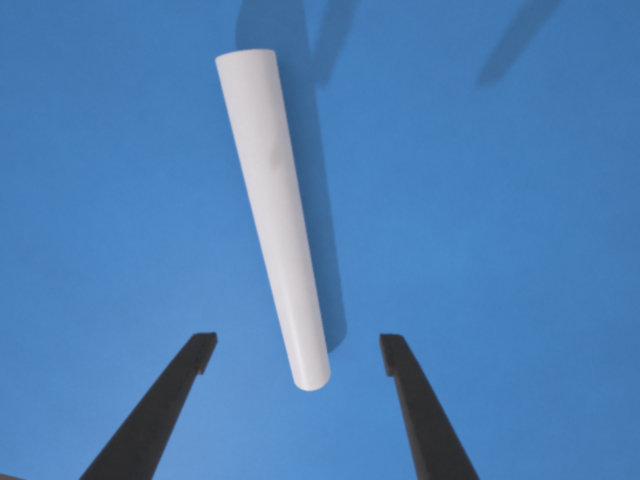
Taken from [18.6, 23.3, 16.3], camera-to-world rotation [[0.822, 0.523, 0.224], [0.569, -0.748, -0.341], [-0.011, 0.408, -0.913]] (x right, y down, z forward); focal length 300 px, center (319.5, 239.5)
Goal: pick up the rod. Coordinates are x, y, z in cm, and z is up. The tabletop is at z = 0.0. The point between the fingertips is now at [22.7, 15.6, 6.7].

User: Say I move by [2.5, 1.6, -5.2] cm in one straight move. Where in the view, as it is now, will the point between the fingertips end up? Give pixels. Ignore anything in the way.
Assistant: [358, 274]

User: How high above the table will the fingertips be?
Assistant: 1.5 cm

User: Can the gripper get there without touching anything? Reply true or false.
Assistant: false

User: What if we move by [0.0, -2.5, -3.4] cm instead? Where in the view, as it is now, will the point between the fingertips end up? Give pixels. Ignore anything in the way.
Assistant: [278, 321]

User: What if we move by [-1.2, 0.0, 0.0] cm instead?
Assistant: [272, 323]

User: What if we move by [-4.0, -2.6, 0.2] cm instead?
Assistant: [179, 337]

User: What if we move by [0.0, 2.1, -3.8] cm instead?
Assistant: [326, 257]

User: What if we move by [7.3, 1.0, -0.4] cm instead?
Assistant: [443, 388]

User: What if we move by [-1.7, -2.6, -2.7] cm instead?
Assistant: [246, 317]

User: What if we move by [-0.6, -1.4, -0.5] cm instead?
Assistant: [269, 343]

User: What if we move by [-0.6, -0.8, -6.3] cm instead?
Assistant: [290, 267]
